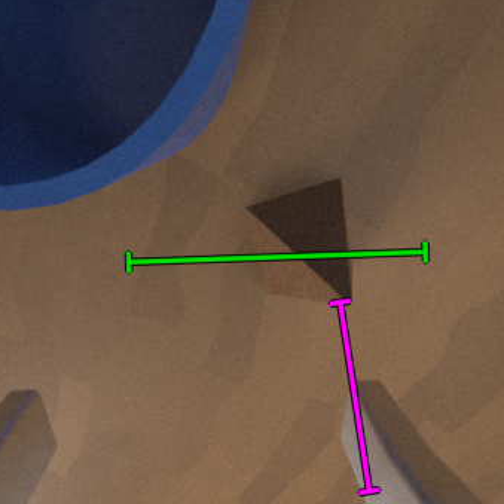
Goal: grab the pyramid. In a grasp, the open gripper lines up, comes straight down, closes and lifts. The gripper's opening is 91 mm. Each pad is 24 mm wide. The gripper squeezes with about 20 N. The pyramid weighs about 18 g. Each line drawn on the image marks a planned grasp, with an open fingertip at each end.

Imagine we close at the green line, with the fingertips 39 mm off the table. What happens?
It's held firmly, and lifts cleanly.
